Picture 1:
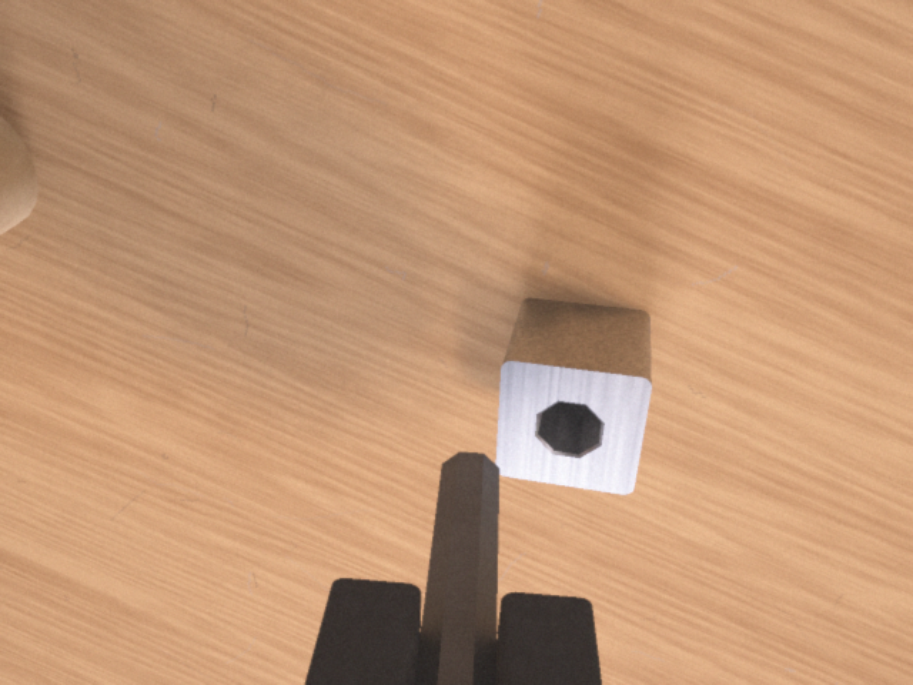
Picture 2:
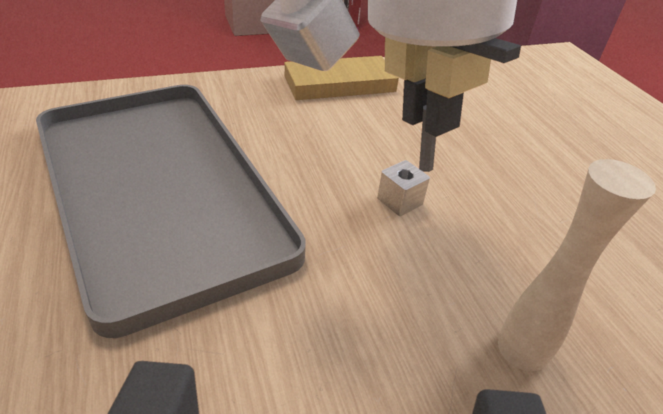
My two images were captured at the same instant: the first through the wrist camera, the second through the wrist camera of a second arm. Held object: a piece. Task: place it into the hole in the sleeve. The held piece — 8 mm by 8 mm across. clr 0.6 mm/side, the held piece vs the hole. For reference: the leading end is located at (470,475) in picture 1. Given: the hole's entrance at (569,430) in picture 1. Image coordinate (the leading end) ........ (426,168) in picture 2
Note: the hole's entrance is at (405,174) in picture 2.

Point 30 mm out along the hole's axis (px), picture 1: (547,582)
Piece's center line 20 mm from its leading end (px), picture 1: (462,586)
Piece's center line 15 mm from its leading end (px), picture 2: (428,145)
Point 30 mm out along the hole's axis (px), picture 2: (414,132)
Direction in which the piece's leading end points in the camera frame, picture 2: [0.04, 0.81, 0.58]
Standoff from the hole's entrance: 12 mm
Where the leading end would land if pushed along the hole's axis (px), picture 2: (421,185)
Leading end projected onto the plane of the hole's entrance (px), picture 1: (486,423)
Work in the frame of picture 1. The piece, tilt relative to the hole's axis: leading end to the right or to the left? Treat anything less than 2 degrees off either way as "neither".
Left
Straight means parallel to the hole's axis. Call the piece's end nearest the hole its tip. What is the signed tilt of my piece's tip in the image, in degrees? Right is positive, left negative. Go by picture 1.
-8°
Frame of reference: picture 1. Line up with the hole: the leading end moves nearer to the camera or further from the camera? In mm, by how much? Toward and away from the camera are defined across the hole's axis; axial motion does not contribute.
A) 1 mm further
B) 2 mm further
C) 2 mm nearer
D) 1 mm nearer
C
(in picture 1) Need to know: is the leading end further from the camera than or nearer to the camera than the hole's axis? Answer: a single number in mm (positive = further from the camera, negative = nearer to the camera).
2
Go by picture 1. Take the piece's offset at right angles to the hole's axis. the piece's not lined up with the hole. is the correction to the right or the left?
to the right
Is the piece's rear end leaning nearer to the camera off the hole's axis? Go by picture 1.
Yes
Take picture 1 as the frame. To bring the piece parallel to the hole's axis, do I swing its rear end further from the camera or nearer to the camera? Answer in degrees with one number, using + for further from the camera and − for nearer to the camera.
2
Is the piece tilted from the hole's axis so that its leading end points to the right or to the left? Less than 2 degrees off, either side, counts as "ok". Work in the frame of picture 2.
Right
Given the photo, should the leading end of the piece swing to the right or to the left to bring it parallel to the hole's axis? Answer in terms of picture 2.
Left
